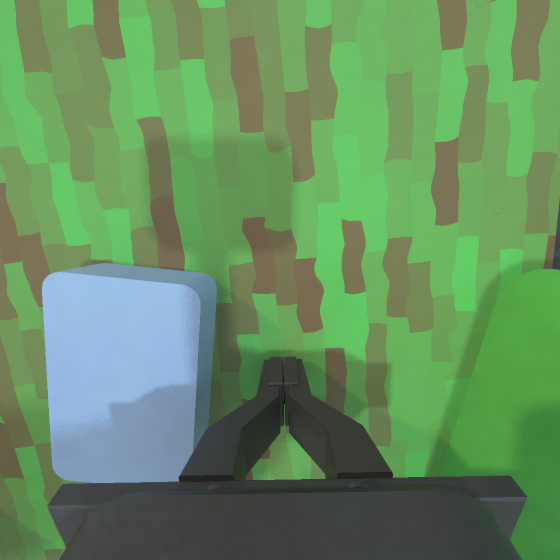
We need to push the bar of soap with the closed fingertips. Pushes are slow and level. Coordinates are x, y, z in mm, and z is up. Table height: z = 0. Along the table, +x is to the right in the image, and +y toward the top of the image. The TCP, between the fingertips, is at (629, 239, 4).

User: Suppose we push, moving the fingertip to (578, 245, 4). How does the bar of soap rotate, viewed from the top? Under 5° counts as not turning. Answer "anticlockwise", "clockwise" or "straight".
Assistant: straight
